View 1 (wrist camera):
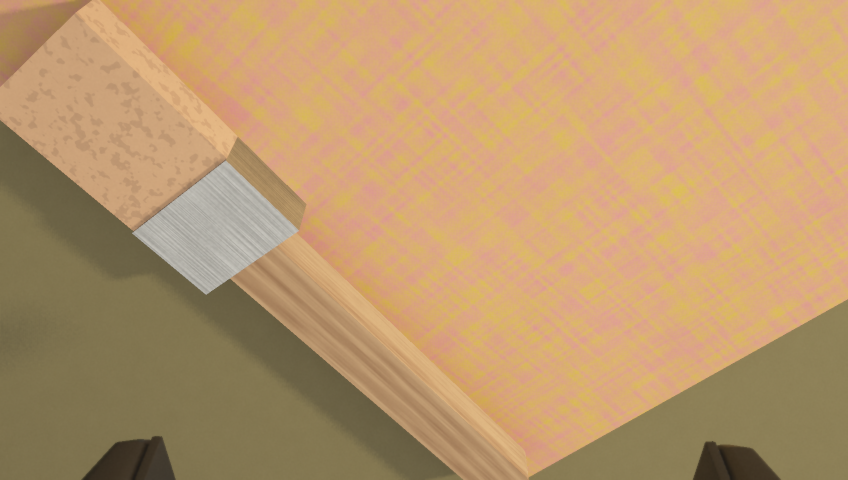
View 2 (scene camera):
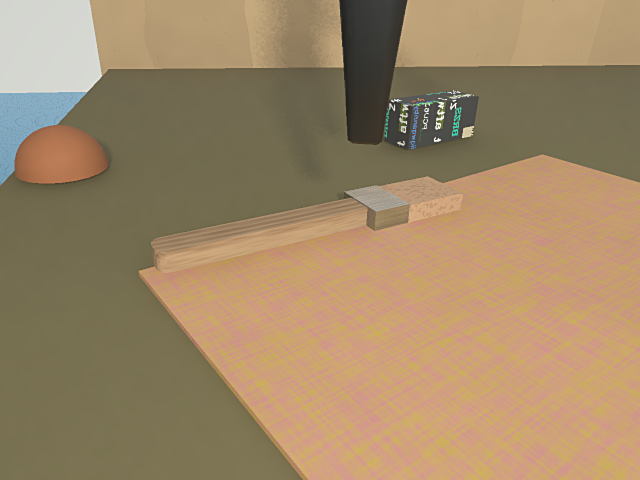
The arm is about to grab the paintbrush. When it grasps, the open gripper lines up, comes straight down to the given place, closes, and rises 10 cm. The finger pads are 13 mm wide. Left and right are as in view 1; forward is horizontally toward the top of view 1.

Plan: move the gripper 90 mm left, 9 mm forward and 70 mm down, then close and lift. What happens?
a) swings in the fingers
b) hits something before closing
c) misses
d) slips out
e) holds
b
